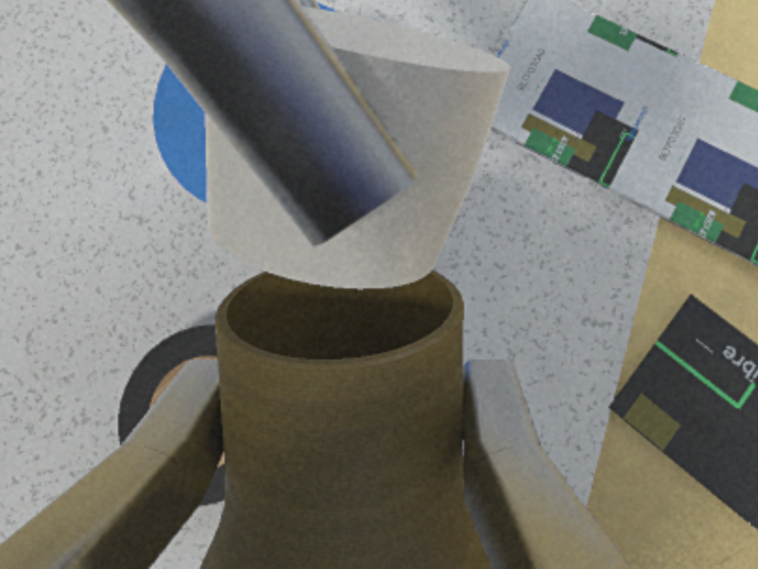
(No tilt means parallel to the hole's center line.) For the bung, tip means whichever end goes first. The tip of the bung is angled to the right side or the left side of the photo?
It is angled to the left side.

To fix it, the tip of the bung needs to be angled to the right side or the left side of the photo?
It needs to be angled to the right side.

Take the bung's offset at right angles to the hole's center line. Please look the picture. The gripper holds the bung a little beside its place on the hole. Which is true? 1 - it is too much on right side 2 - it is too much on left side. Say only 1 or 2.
2

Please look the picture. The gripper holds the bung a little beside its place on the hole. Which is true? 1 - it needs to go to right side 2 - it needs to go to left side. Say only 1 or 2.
1

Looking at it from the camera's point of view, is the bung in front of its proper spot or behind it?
front
